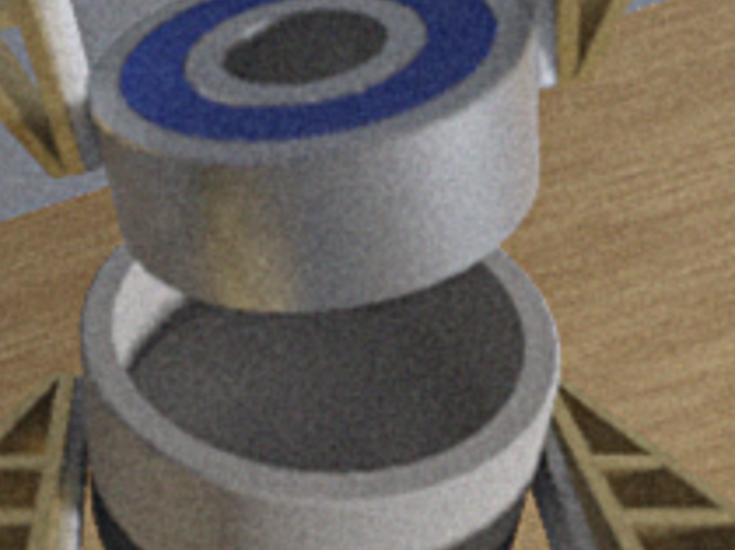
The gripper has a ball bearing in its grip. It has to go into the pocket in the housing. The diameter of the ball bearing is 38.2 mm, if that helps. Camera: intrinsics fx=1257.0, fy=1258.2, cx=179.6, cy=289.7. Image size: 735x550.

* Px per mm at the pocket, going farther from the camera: 7.0

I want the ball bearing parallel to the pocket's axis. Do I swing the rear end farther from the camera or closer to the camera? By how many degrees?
3 deg closer
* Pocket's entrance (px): (317, 318)
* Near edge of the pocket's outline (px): (303, 472)
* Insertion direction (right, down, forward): [0.00, 0.76, 0.65]

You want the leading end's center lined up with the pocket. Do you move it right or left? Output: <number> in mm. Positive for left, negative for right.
-0.6

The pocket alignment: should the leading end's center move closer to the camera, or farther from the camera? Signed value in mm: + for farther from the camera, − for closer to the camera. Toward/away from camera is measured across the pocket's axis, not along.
-5.0
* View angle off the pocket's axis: 49 deg
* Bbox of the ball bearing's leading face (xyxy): [122, 85, 537, 310]

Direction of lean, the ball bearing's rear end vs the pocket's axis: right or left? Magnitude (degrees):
12 deg left

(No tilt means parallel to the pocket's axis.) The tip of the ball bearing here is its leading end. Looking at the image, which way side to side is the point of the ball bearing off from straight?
Right
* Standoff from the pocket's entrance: 12.0 mm
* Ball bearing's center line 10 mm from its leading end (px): (309, 87)
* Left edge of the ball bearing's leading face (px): (124, 202)
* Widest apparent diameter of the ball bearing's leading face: 422 px
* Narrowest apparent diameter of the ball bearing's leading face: 218 px
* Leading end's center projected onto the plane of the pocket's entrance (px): (314, 284)
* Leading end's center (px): (323, 184)
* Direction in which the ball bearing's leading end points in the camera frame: [0.19, 0.80, 0.57]
